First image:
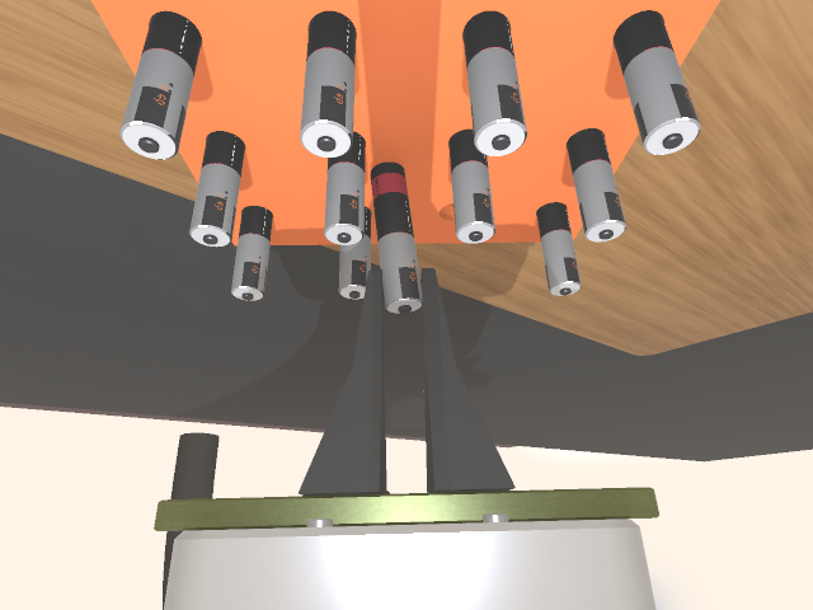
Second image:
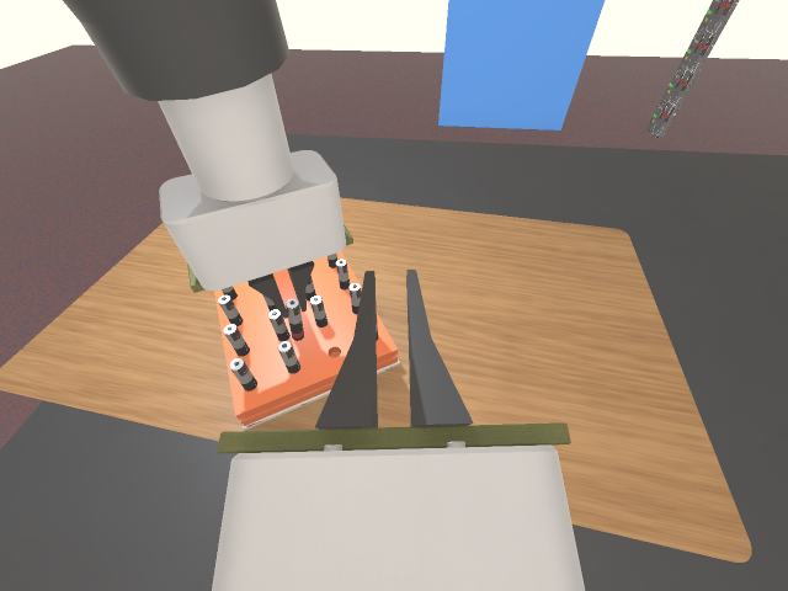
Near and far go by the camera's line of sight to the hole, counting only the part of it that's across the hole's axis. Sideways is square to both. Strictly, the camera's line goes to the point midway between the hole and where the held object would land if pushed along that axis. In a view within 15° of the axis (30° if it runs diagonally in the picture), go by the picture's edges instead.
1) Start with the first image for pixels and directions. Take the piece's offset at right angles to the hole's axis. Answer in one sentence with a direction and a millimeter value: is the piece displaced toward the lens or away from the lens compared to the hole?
It is displaced 28.6 mm toward the lens.
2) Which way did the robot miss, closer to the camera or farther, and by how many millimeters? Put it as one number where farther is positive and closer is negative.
-28.6 mm
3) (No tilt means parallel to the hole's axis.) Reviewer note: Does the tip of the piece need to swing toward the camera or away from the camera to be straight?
The tip needs to swing 4° away from the camera.
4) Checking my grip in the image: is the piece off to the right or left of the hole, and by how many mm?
Left, 21.3 mm
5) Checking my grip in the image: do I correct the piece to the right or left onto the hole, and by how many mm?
Right, 21.3 mm
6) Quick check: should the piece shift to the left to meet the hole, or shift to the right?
It should shift to the right.
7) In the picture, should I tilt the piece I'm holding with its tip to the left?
No
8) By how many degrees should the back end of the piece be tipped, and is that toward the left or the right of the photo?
5°, toward the left.
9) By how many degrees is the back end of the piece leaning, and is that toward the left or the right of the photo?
5°, toward the right.
